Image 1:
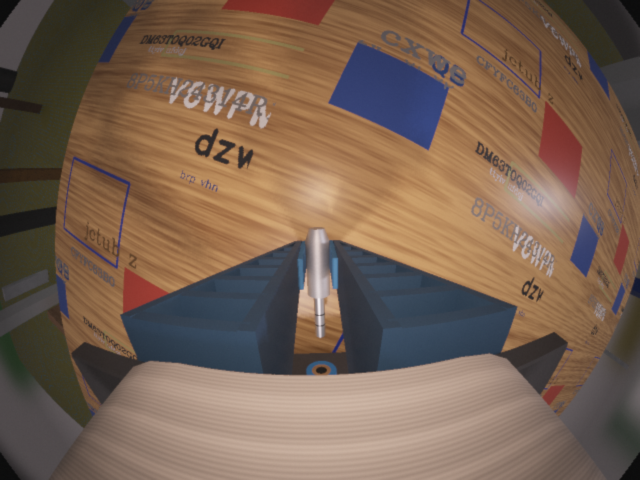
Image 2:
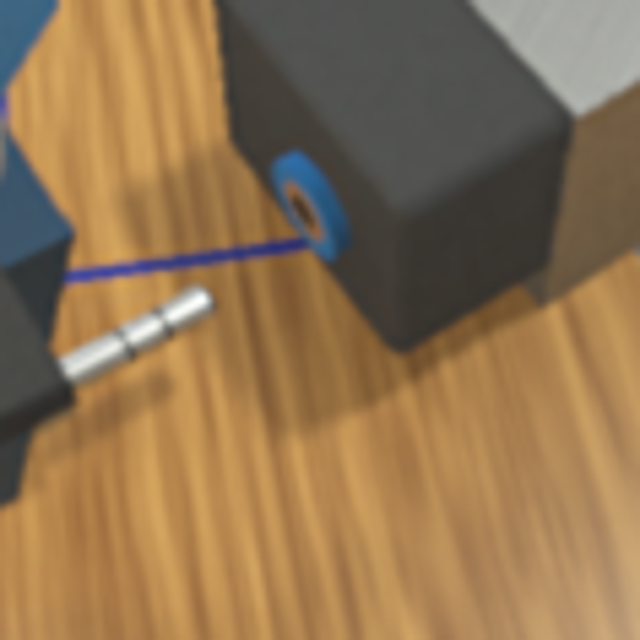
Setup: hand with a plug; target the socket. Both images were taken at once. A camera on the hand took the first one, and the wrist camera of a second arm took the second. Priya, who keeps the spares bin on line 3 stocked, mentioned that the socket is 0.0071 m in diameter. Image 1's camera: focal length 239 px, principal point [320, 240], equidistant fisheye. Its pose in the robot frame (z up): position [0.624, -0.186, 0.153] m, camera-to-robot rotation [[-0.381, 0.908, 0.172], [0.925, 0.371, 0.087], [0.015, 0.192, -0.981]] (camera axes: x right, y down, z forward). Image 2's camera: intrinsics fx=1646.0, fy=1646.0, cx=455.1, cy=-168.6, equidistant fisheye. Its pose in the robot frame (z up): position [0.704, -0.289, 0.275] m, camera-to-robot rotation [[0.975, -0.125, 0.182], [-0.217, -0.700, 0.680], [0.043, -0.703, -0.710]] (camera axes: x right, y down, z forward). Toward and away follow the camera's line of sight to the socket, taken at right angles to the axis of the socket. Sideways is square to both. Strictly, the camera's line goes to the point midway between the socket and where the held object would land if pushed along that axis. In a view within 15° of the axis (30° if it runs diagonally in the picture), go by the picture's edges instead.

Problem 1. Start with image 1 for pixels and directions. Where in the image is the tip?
[320, 335]
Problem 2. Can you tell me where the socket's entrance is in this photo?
[321, 370]
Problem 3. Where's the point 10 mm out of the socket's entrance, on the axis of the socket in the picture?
[321, 358]
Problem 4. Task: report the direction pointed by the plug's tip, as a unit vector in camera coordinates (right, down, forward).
[0.03, 0.97, 0.22]
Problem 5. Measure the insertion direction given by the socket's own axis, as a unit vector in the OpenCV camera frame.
[0.02, 0.98, 0.19]
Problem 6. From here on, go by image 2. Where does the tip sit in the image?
[210, 299]
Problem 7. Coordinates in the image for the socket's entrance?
[303, 211]
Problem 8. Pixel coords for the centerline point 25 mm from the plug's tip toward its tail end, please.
[83, 367]
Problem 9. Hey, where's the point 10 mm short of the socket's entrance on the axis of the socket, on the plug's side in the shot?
[253, 239]
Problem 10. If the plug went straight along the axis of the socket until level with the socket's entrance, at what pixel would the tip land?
[305, 245]
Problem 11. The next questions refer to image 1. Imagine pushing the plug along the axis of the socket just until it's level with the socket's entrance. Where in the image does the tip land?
[321, 358]
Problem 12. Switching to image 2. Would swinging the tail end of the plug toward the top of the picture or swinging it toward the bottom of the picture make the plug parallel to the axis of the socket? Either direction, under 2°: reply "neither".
neither
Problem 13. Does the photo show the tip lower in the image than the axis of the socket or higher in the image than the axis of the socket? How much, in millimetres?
Lower, 5.3 mm
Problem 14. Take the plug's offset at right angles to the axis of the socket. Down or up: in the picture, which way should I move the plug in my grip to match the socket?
up
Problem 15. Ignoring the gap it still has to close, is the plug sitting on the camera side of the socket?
No
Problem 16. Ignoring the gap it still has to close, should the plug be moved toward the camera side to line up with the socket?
Yes
